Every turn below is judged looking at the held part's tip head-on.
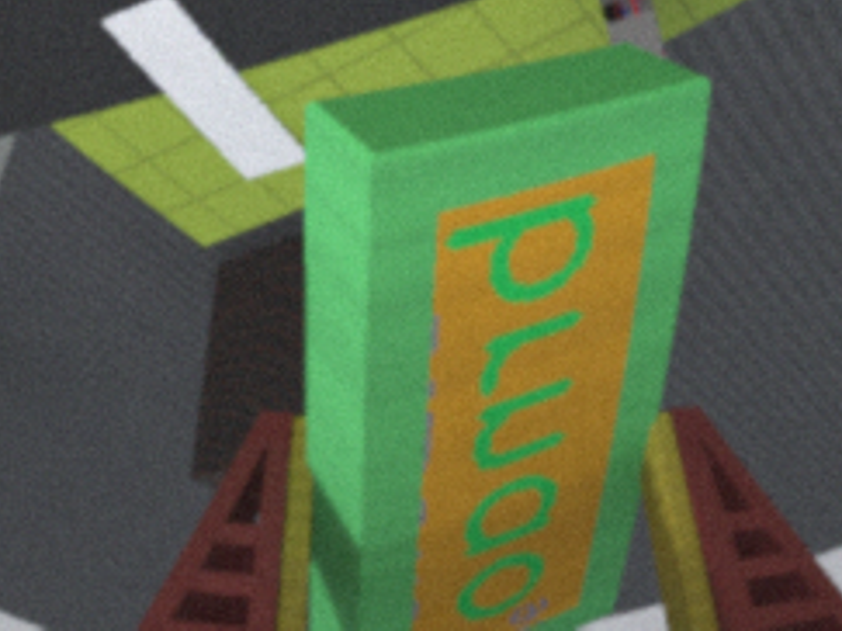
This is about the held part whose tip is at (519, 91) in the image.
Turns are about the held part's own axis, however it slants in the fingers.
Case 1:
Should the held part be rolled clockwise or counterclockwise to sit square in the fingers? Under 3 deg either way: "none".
clockwise
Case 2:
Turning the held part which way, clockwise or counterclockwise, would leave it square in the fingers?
clockwise
